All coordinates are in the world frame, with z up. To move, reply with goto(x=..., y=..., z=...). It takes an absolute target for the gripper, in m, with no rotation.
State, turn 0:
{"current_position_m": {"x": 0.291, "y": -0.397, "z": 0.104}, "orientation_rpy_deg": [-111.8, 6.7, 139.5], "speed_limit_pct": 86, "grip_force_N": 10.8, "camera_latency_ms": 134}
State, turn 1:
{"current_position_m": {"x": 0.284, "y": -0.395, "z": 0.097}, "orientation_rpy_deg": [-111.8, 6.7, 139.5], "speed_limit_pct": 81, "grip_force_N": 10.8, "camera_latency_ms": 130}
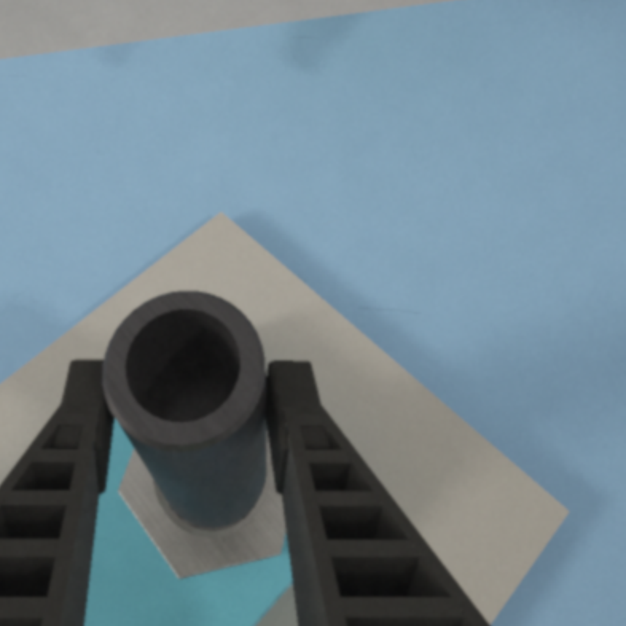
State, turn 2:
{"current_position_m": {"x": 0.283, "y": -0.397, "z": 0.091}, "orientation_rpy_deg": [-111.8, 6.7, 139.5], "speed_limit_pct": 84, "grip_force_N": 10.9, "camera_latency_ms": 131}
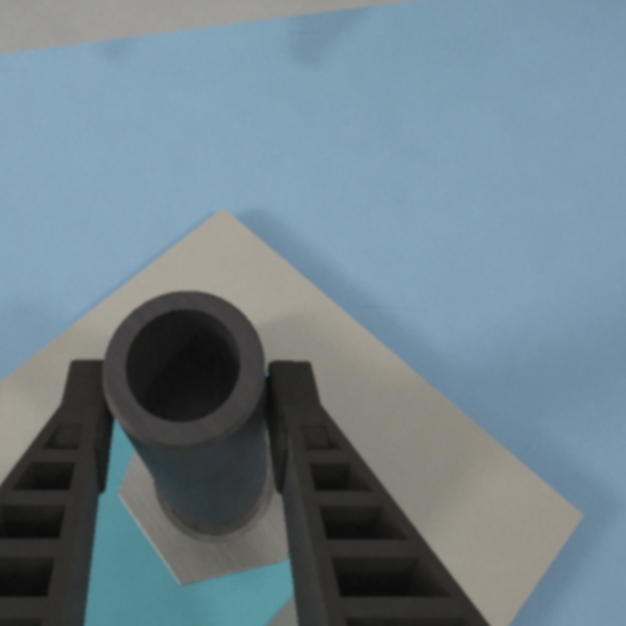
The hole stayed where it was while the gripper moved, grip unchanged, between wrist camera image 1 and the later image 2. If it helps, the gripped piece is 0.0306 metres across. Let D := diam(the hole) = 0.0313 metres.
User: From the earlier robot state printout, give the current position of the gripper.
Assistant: {"x": 0.283, "y": -0.397, "z": 0.091}
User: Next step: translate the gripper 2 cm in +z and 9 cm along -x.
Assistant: goto(x=0.193, y=-0.397, z=0.111)
